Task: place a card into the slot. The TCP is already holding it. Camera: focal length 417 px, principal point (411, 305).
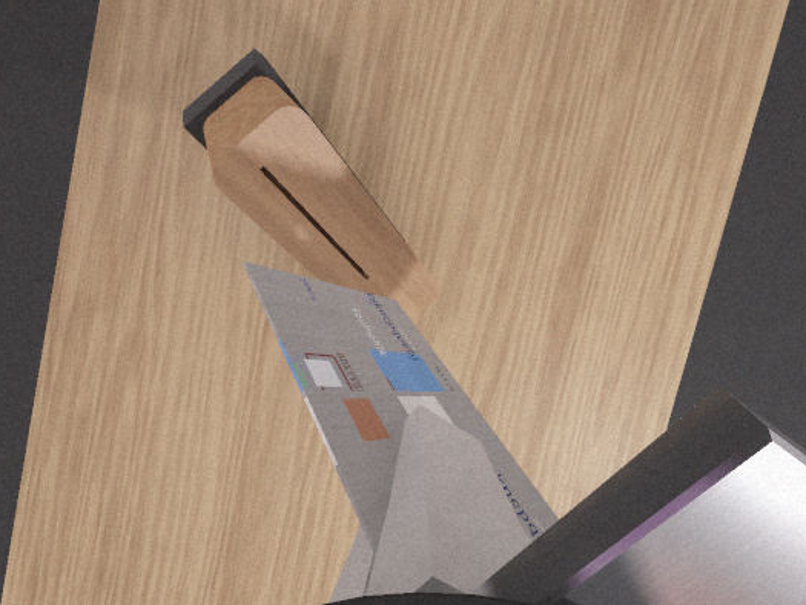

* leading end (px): (332, 284)
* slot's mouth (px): (322, 230)
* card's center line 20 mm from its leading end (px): (361, 332)
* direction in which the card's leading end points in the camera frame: [-0.50, -0.65, 0.57]
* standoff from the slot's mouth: 25.6 mm
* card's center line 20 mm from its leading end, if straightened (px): (353, 325)
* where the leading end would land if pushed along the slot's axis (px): (310, 244)
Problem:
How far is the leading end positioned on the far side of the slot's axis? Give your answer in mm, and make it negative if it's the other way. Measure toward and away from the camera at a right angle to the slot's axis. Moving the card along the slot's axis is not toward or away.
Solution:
2.5
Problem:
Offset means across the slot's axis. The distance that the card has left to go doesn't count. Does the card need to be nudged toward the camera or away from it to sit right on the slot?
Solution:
Toward it
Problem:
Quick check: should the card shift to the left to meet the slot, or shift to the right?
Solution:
It should shift to the right.
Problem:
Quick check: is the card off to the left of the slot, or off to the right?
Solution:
It's off to the left.
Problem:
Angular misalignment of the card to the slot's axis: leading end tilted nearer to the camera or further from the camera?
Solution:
nearer
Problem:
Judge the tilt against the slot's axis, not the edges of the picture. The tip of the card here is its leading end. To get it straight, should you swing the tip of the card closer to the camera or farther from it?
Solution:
farther
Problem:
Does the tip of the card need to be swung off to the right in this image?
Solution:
Yes.
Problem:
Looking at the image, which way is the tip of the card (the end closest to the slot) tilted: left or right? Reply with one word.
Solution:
left
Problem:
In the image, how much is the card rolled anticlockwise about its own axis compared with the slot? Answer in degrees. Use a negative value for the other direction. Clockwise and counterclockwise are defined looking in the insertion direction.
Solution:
21
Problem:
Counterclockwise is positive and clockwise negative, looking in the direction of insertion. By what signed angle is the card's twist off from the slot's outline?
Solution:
+21°
